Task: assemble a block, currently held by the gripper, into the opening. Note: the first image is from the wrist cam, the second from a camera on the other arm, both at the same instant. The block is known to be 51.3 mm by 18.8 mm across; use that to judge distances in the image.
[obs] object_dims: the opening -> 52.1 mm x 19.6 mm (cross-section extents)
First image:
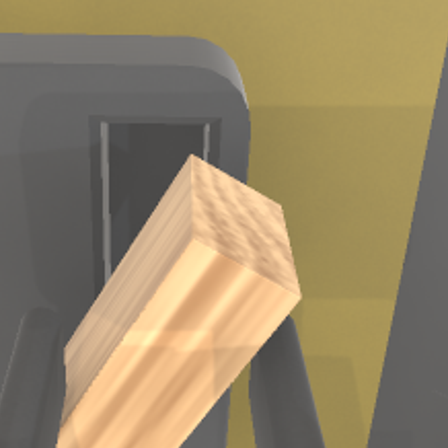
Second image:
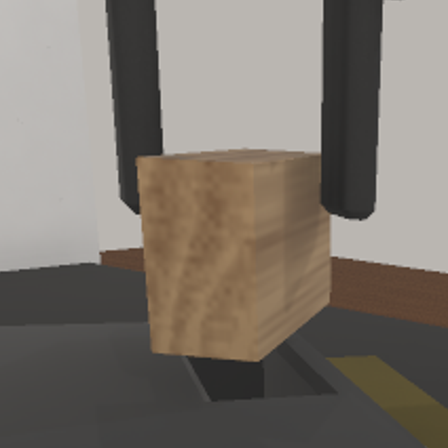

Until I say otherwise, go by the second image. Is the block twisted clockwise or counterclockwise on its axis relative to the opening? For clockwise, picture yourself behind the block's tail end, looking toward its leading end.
clockwise

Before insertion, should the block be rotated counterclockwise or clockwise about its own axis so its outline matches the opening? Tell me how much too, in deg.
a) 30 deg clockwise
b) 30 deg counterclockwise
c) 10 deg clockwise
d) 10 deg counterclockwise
b

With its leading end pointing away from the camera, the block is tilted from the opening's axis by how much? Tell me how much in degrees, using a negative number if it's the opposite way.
1

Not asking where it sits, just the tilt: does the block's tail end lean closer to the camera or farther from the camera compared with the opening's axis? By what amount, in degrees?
closer, 1 deg

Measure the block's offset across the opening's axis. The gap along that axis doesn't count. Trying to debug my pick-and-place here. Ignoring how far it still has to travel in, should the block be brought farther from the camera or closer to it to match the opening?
Farther

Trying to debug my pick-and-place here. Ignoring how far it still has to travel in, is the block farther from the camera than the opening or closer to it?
Closer

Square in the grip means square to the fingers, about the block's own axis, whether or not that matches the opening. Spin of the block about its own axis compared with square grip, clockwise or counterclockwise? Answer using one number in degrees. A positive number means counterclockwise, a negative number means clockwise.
-30
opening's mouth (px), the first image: (153, 257)
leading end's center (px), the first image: (161, 287)
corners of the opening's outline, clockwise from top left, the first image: (100, 126), (209, 128), (198, 366), (106, 364)
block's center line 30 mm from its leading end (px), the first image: (157, 384)
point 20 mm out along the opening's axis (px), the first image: (151, 311)
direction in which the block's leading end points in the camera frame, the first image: [0.03, -0.56, 0.83]
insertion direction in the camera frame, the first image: [0.02, -0.55, 0.84]
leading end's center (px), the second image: (253, 324)
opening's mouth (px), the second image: (242, 357)
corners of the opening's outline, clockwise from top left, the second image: (176, 331), (262, 328), (325, 391), (214, 397)
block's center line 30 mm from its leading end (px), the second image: (248, 162)
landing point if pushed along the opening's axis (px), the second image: (253, 360)
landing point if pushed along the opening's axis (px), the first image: (162, 268)
